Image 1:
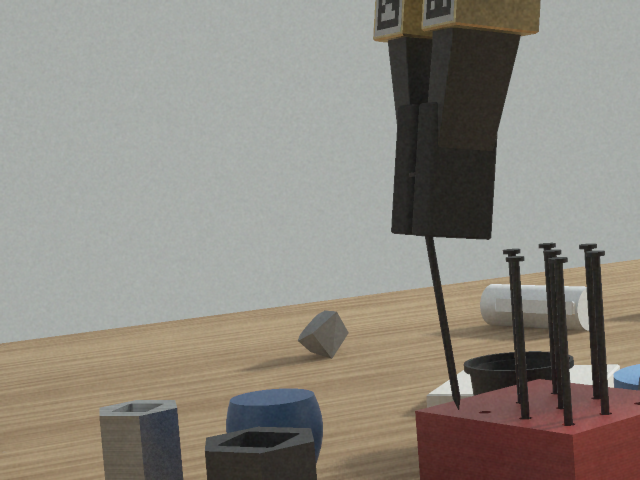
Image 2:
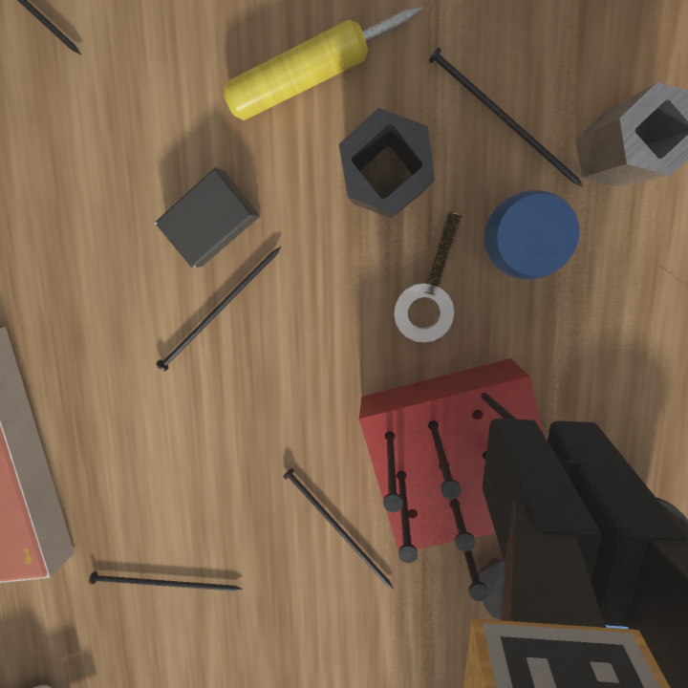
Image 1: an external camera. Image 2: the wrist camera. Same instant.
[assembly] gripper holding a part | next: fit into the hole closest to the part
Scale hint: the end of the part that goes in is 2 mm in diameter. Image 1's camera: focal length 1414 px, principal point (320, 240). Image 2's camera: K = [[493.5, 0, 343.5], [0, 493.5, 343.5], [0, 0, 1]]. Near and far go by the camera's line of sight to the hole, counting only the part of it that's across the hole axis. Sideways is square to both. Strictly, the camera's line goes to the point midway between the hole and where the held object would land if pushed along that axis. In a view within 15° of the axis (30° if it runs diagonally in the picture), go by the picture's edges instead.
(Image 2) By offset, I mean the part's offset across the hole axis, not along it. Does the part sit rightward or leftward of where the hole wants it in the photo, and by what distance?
Rightward, 4.0 mm

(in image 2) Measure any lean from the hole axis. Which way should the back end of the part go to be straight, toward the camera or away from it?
Away from the camera, by 2°.

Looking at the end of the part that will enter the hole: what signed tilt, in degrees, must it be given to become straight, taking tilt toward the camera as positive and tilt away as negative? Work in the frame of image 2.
2°

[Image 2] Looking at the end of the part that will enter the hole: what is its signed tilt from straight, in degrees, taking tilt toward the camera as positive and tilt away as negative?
-2°

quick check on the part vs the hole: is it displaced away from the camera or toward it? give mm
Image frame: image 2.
toward the camera, 5.7 mm

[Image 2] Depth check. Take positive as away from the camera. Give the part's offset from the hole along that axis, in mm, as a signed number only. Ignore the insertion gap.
-5.7

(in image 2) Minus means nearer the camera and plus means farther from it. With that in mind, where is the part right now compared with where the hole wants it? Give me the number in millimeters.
-5.7 mm

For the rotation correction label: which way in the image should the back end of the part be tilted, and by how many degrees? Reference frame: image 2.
Left, 5°

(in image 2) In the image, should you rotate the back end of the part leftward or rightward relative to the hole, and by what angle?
Leftward, 5°

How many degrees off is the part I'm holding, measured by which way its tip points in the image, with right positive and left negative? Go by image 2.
-5°
